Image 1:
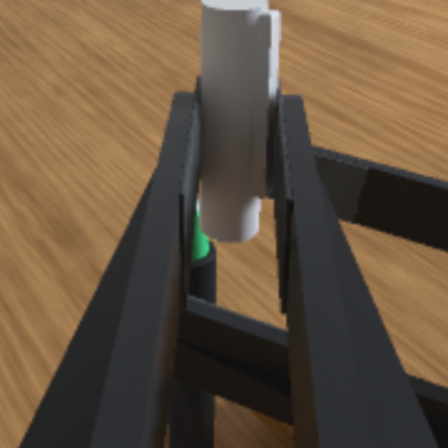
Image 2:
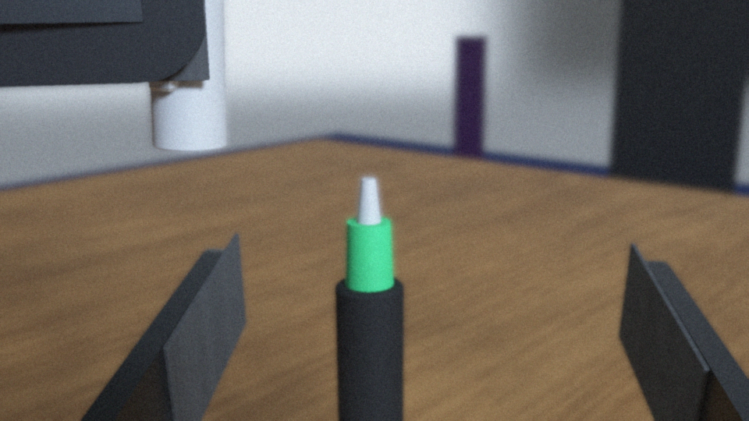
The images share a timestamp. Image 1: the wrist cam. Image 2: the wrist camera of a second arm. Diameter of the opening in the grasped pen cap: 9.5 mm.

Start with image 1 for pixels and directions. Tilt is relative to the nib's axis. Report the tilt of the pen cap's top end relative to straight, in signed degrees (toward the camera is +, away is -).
-2°

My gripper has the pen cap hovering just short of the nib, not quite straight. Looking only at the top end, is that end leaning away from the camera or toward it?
Away from the camera.

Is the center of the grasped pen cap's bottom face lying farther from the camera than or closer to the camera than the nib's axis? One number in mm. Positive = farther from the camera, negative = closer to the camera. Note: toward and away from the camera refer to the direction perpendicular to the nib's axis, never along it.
-30
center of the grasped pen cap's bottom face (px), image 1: (229, 226)
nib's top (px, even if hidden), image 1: (190, 179)
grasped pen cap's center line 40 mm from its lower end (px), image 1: (233, 29)
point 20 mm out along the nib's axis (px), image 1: (189, 102)
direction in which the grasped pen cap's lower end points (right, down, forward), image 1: [0.00, 0.94, 0.34]
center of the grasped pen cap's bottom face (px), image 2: (190, 146)
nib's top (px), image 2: (368, 178)
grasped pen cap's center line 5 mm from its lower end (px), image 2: (189, 114)
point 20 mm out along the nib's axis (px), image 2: (367, 64)
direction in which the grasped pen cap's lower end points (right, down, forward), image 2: [-0.03, 0.97, 0.24]
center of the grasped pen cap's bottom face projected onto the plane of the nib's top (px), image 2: (193, 198)
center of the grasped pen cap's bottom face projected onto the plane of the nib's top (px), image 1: (228, 262)

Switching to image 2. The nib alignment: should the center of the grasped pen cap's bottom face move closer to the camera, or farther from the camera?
farther

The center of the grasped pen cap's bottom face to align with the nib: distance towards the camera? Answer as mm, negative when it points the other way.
-11
